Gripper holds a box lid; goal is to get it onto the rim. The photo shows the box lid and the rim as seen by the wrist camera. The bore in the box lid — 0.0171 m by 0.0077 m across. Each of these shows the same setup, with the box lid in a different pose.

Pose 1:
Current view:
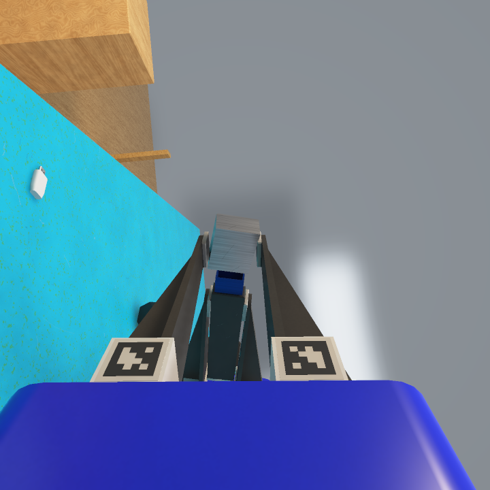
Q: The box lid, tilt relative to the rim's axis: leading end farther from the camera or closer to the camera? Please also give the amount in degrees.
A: 2.6 degrees farther
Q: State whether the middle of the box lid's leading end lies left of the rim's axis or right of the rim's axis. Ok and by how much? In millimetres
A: 1.9 mm left
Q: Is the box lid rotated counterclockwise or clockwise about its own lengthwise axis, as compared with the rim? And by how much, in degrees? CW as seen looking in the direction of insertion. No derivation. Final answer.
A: 6.5 degrees counterclockwise
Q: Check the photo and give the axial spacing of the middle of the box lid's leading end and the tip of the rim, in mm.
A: 12.5

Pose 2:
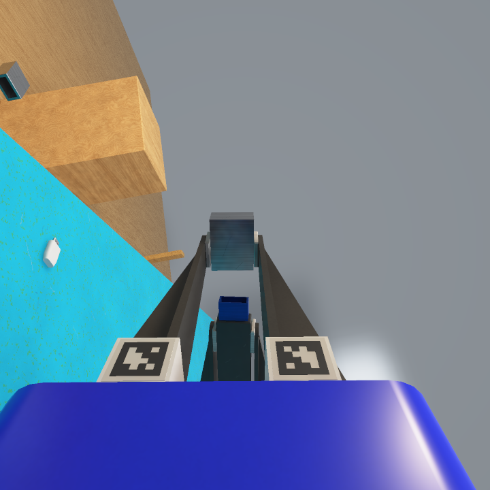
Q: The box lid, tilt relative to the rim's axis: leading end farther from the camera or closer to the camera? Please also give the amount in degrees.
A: 0.0 degrees
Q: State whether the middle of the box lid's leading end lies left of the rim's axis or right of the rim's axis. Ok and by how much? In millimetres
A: 0.2 mm left
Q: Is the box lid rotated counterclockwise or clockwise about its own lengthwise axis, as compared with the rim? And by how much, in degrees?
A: 3.9 degrees counterclockwise
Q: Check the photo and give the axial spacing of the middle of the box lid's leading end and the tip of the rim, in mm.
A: 21.6
